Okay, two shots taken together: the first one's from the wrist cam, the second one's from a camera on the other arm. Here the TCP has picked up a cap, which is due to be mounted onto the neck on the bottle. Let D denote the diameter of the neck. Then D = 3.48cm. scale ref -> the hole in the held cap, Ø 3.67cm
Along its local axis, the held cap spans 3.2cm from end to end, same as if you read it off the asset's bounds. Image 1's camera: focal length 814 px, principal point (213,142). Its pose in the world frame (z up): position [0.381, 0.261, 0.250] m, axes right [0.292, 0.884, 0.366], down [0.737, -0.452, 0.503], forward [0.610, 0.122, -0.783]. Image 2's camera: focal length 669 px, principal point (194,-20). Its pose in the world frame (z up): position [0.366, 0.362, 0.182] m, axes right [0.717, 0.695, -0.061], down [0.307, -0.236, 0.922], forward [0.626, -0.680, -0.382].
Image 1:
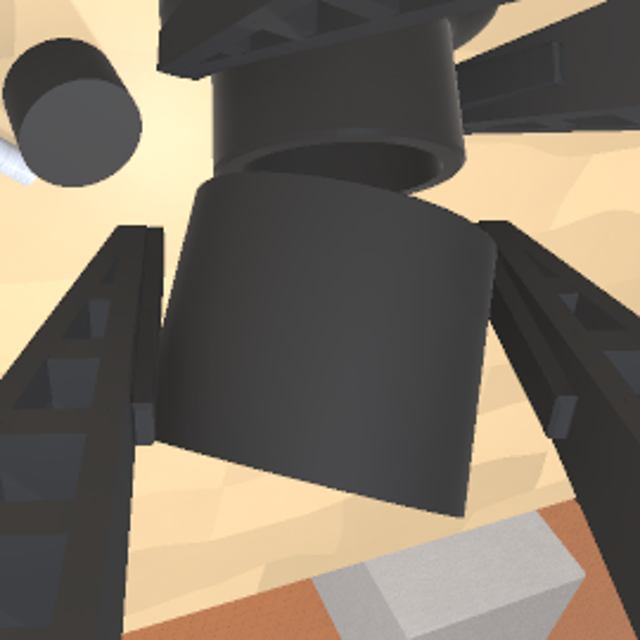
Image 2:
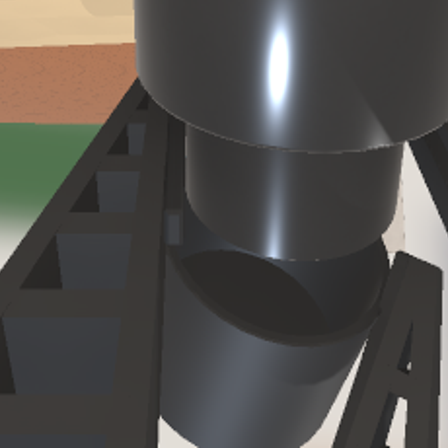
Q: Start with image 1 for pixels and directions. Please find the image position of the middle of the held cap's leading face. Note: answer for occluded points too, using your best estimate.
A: (340,225)
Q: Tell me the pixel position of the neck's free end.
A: (337,175)
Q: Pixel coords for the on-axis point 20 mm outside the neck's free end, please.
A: (347,320)
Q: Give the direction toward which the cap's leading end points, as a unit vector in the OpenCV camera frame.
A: [0.23, -0.92, 0.32]
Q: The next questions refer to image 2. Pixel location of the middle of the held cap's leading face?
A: (276,233)
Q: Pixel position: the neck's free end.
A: (288,188)
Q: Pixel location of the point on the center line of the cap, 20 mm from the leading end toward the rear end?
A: (248,308)
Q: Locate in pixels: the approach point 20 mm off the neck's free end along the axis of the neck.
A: (283,281)
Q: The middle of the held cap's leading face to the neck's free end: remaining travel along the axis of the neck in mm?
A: 7.8 mm
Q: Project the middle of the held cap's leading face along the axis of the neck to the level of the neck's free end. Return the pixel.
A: (278,195)
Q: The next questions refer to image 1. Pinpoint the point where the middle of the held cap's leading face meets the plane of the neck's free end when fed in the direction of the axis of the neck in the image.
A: (337,169)
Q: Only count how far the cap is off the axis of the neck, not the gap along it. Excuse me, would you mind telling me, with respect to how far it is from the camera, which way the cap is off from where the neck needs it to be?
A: Too near the camera
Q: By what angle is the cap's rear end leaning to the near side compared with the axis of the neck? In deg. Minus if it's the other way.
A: +3
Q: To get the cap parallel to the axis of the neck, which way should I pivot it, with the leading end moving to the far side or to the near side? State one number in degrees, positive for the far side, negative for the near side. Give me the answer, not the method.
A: -3
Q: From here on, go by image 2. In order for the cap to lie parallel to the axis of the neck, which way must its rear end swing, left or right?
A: right
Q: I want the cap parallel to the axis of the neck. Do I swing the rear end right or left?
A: right
